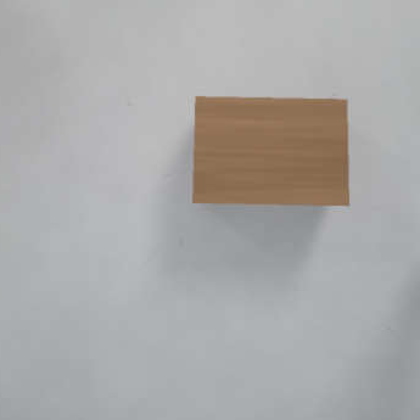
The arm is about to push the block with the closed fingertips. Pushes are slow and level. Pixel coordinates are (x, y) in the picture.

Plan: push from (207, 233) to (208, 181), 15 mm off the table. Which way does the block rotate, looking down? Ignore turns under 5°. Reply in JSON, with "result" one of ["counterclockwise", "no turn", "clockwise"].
{"result": "clockwise"}
